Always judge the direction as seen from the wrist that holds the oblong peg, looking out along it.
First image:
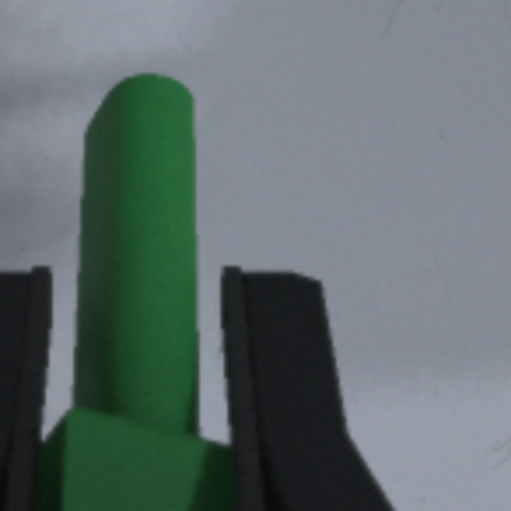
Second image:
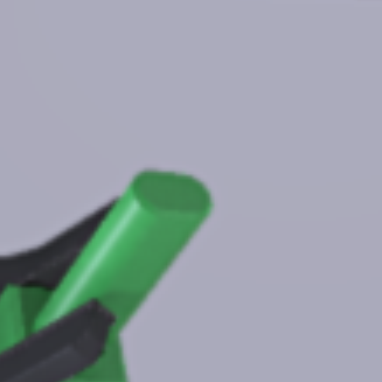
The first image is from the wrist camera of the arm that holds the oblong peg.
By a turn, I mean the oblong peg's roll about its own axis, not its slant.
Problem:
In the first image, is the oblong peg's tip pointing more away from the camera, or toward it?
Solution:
Away

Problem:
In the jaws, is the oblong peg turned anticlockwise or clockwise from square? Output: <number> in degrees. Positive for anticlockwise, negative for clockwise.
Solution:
-24

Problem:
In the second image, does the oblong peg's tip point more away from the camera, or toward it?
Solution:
Toward
